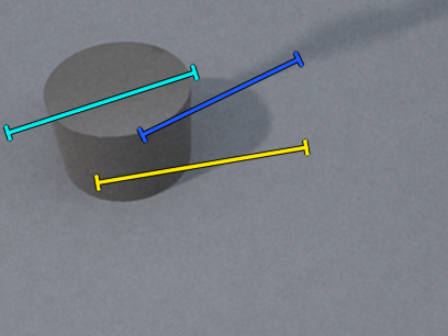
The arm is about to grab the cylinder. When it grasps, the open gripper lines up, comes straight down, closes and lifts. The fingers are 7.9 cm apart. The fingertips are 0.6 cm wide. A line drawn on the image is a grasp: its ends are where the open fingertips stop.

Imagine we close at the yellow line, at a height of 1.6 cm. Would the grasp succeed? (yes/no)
no
